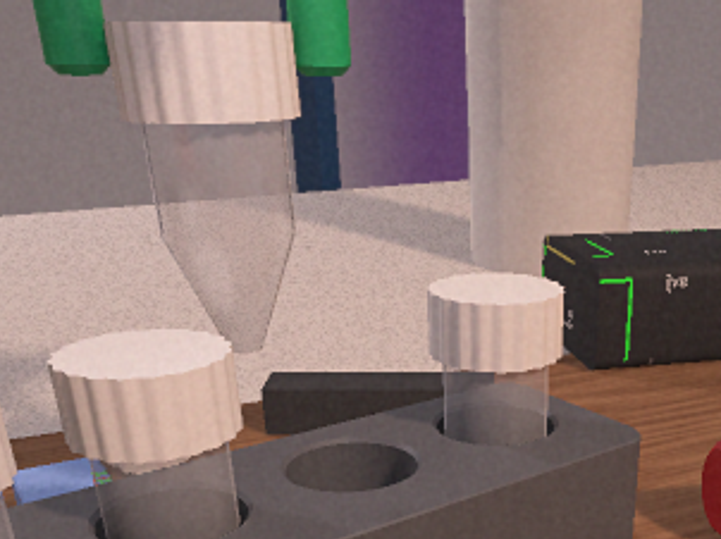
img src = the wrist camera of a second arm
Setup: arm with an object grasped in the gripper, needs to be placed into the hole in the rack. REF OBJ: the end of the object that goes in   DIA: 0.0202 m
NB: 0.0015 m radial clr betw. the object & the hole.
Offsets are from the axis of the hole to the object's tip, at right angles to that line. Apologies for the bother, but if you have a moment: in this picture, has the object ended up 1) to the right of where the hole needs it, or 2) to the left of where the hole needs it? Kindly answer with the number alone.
2

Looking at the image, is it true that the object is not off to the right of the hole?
Yes
